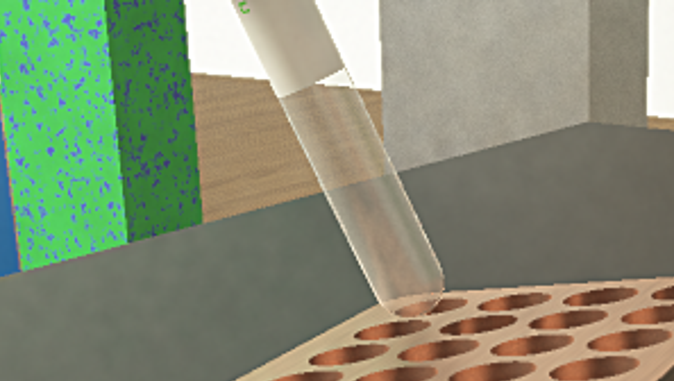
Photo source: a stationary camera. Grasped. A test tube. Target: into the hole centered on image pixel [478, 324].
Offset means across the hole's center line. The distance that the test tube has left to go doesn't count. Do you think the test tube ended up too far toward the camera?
No
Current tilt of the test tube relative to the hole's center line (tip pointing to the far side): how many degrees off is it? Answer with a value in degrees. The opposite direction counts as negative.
2
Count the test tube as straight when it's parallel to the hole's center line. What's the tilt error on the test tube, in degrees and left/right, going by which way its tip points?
16° right
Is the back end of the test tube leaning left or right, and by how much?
Left, 16°
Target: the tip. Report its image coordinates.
(423, 313)
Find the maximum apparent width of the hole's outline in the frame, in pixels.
80
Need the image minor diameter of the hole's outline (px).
16
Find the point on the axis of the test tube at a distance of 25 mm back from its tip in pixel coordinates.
(372, 207)
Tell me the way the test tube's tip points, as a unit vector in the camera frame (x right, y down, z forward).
[0.39, 0.84, 0.38]
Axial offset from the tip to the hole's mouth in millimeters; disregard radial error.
2.8 mm
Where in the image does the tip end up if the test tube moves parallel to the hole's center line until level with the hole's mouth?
(425, 325)
